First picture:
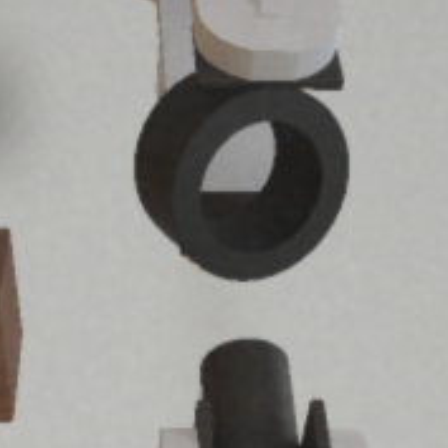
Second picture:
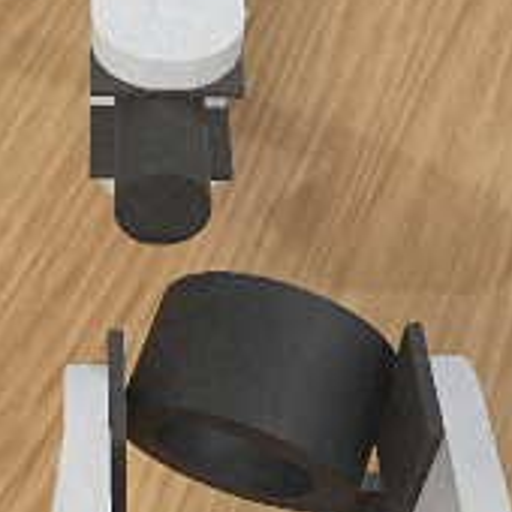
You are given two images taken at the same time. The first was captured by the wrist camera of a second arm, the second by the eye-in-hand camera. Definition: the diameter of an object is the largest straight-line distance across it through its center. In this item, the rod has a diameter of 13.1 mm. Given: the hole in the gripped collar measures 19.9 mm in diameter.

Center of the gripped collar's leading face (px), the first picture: (262, 189)
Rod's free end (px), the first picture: (244, 368)
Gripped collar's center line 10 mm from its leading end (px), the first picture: (235, 170)
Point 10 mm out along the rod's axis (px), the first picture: (239, 318)
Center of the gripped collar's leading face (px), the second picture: (279, 334)
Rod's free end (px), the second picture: (162, 210)
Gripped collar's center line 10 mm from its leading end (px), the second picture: (251, 409)
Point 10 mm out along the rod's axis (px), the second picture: (164, 266)
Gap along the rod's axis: 23.9 mm
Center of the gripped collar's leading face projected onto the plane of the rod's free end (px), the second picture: (265, 194)
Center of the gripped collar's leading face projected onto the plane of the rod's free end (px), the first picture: (276, 304)
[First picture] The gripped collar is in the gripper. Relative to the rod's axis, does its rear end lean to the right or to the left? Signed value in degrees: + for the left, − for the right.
21.7
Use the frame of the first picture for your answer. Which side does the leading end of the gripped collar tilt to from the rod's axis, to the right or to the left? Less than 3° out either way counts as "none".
Right
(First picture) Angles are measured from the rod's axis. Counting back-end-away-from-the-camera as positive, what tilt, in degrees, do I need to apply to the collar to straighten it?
-17.9 degrees
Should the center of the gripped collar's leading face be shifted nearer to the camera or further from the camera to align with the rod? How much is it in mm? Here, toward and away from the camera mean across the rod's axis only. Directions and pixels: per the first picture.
Further, 12.4 mm
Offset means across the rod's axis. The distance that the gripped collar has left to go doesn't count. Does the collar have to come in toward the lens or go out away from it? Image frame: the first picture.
out
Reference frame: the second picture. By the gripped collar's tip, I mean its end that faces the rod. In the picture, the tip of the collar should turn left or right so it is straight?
left
